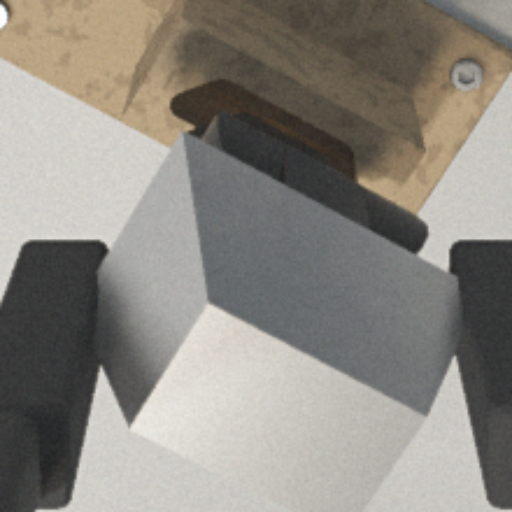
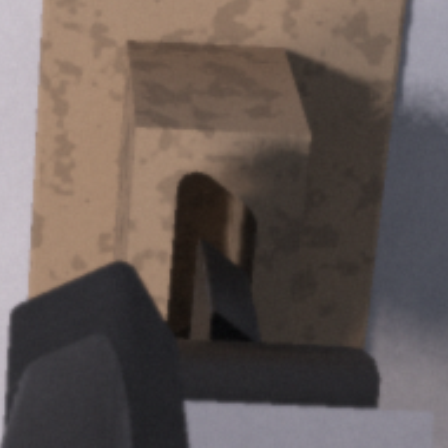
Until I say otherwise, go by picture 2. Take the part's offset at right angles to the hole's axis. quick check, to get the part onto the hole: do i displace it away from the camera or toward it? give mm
toward the camera, 0.8 mm
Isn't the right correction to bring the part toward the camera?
Yes
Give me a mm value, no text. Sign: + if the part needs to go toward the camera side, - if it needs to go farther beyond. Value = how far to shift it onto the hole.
0.8
